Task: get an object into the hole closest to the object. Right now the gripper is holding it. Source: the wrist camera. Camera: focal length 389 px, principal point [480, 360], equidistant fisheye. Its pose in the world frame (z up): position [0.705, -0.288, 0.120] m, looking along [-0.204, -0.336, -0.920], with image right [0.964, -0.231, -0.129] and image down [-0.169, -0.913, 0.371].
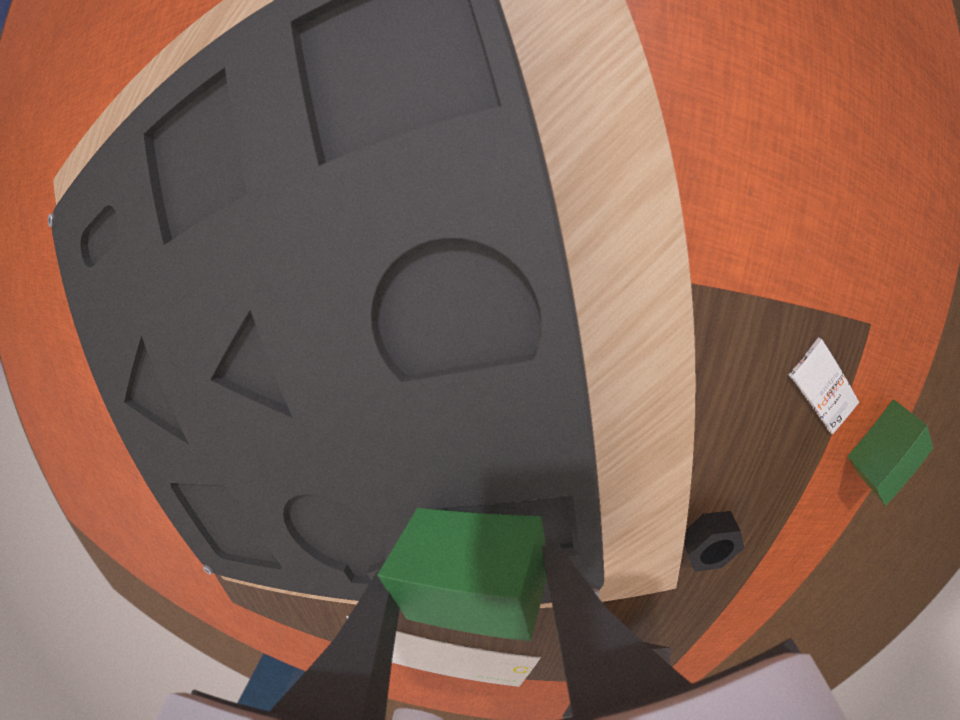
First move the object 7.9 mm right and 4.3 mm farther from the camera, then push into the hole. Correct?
Not yet. Tilt the object's back end 9 deg right and 4 deg closer to the camera, pivoting on its leading end. Then make that move, and slide it straight in.
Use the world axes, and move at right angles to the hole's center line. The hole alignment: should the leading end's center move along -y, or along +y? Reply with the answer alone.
-y
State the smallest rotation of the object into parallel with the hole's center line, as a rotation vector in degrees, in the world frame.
[-1, 10, 0]
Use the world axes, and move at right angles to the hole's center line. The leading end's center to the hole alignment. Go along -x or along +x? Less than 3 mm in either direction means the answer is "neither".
+x
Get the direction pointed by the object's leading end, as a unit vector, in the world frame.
[0.17, 0.02, -0.98]
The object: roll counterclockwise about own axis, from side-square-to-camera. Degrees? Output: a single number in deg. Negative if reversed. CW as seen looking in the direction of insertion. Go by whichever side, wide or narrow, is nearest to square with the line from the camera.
25
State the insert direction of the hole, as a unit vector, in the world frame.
[0.00, 0.00, -1.00]
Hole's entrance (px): [510, 534]
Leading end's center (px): [483, 538]
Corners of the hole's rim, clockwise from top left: [442, 512], [566, 500], [573, 551], [462, 560]
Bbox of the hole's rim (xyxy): [442, 500, 573, 560]
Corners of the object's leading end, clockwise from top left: [417, 507], [541, 515], [549, 565], [438, 555]
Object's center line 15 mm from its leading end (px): [468, 577]
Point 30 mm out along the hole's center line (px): [501, 612]
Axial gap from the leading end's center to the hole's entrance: 7.1 mm
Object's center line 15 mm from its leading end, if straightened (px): [477, 577]
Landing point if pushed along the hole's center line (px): [486, 522]
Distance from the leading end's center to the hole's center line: 9.0 mm
